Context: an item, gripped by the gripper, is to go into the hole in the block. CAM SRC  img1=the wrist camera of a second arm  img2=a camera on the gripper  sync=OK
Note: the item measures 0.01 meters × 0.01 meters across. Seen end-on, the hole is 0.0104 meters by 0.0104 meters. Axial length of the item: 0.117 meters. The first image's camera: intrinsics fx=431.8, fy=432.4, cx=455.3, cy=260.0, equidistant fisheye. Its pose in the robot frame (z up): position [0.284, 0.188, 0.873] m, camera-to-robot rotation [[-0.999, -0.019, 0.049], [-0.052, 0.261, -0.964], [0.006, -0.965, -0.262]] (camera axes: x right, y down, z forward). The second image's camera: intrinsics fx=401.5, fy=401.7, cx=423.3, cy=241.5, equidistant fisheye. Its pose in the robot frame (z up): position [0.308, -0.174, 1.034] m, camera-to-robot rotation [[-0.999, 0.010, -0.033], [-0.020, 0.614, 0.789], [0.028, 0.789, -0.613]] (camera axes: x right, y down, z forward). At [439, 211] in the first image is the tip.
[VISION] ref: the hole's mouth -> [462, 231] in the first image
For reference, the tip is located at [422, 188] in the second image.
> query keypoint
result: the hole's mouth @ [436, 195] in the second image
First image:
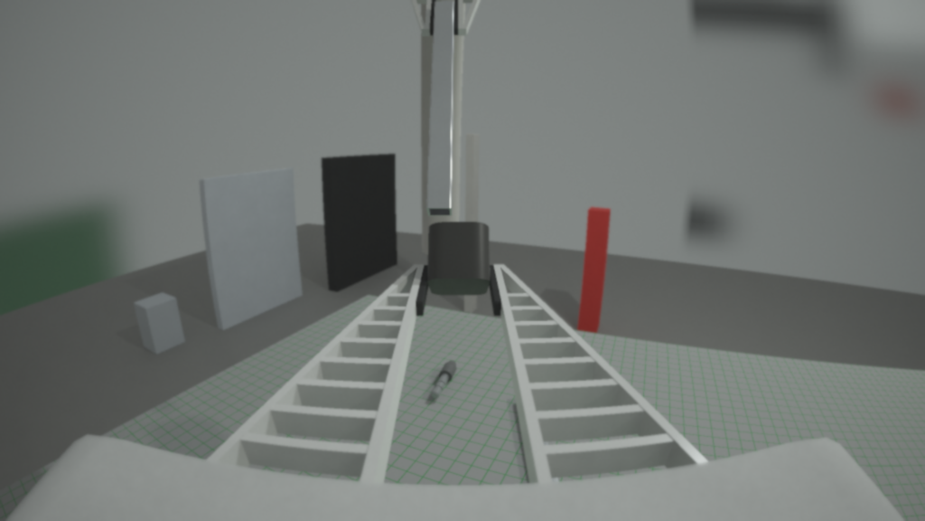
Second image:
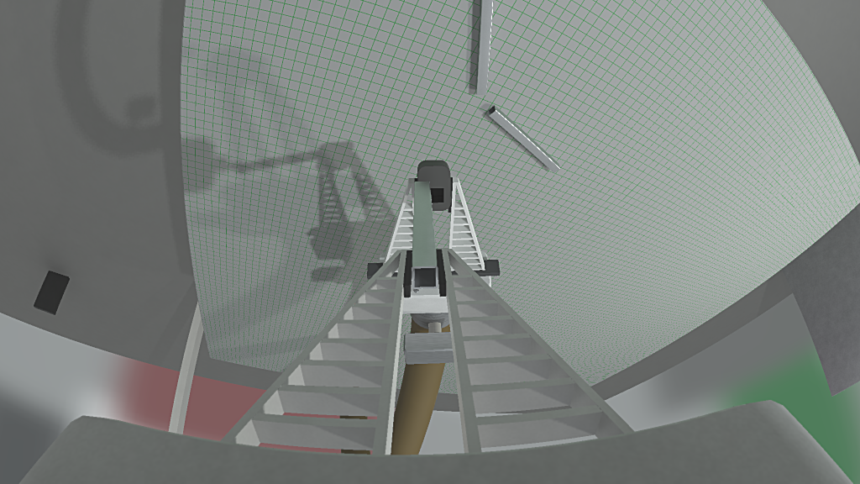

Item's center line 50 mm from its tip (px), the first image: [441, 109]
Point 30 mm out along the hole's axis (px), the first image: [462, 162]
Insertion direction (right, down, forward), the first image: [0.00, 0.97, -0.26]
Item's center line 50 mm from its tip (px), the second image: [423, 215]
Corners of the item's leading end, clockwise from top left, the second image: [414, 181], [429, 181], [430, 195], [415, 196]
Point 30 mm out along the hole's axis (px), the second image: [437, 208]
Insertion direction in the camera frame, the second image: [0.00, -0.37, 0.93]
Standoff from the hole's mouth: 11 mm
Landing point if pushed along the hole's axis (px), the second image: [422, 184]
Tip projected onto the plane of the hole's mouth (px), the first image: [439, 237]
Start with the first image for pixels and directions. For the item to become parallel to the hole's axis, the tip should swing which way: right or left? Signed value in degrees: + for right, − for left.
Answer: 0
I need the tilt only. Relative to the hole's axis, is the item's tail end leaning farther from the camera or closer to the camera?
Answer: Closer
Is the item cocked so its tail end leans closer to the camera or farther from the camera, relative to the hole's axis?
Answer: Closer
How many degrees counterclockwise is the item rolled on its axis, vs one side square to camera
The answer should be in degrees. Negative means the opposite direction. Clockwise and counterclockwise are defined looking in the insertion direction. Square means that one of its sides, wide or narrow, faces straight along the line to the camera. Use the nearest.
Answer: -3
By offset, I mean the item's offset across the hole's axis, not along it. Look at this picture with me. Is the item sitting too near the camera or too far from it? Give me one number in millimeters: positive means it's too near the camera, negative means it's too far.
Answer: -8 mm
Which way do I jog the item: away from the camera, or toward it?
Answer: toward
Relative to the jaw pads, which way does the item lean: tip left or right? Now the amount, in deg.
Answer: 0°
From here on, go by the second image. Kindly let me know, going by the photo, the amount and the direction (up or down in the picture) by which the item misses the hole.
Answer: Up, 8 mm
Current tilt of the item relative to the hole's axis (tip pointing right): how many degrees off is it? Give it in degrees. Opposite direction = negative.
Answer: 0
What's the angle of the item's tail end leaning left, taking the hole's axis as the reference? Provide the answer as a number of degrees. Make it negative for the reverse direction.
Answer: 0
